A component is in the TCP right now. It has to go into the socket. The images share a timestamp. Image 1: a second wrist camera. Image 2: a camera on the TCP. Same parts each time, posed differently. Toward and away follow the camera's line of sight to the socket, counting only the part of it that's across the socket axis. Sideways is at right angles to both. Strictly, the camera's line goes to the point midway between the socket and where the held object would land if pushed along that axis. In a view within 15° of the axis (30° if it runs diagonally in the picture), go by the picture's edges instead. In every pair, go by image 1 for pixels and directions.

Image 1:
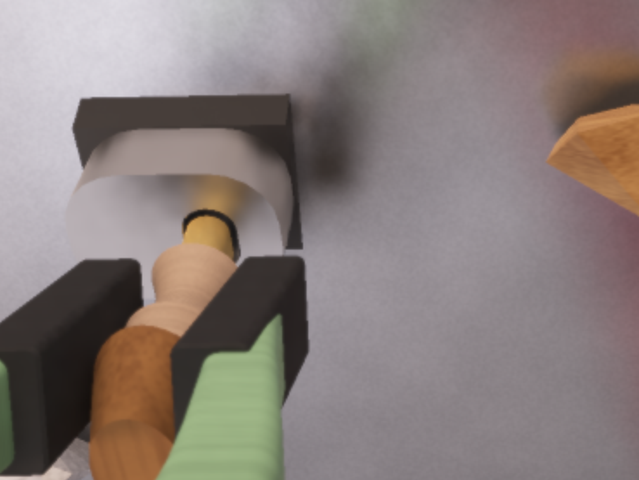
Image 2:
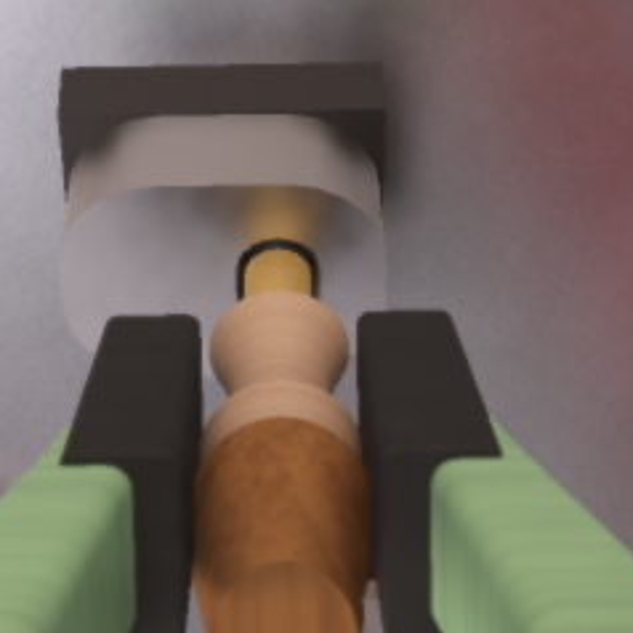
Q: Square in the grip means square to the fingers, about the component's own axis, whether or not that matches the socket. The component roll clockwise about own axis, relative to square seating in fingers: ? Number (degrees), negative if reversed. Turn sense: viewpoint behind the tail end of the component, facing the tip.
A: 0
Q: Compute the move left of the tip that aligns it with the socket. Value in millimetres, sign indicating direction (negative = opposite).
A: 0.0

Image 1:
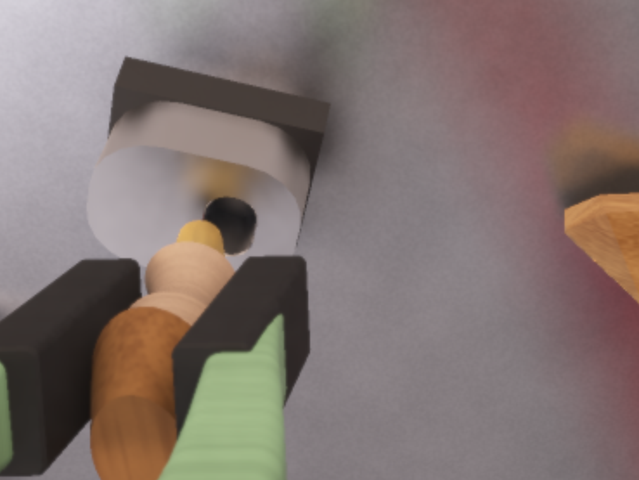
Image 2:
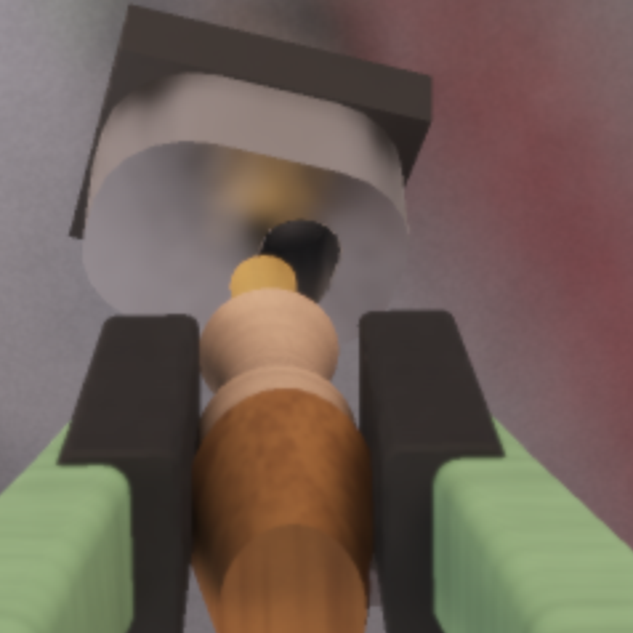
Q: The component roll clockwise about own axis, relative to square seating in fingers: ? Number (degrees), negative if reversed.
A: 0
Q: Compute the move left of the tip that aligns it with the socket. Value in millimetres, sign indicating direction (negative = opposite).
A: -3.2

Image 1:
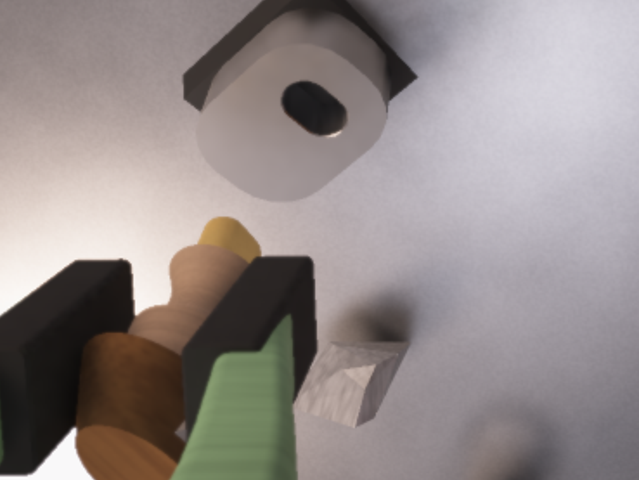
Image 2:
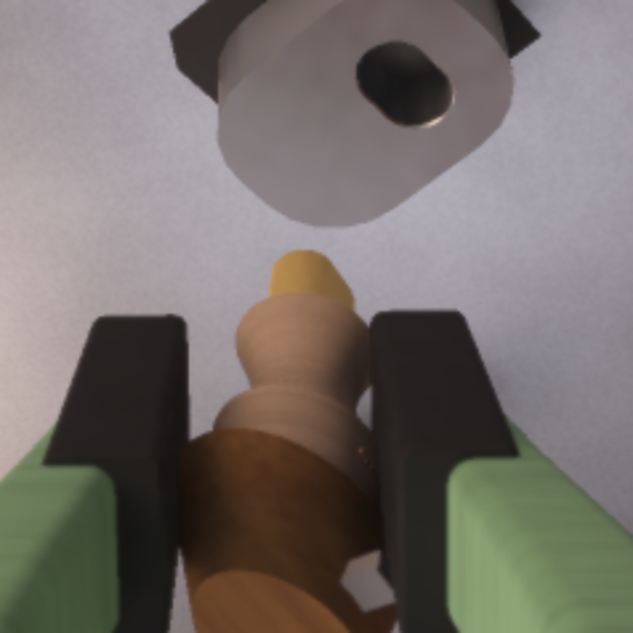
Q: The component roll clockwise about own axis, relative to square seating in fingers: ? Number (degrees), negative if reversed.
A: -30
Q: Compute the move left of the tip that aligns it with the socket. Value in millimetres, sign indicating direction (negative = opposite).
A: -8.0
